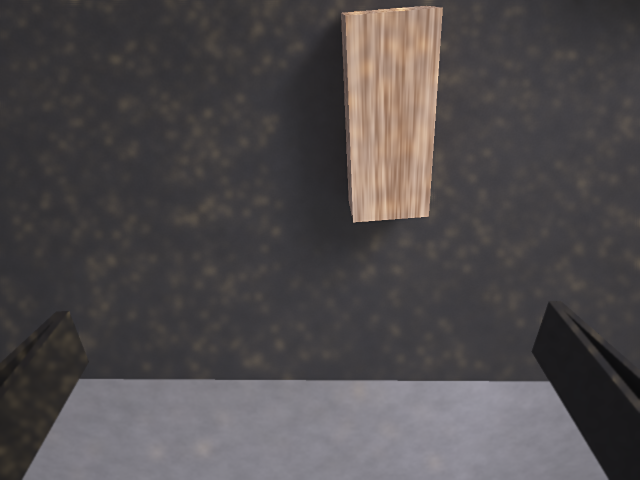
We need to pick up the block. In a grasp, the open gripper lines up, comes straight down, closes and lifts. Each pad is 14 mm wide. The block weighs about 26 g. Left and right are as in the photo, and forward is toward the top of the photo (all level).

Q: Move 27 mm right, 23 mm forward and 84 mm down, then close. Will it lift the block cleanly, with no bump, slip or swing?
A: Yes

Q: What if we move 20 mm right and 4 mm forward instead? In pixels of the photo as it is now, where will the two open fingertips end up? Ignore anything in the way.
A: (171, 324) and (637, 314)

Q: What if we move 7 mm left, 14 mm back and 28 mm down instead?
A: (116, 305) and (458, 298)

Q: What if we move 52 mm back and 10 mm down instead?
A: (146, 445) and (478, 436)

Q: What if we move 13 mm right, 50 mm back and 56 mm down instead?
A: (217, 331) and (470, 326)

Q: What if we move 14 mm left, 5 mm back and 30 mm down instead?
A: (83, 276) and (436, 270)

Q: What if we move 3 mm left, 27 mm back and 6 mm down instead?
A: (109, 400) and (491, 391)
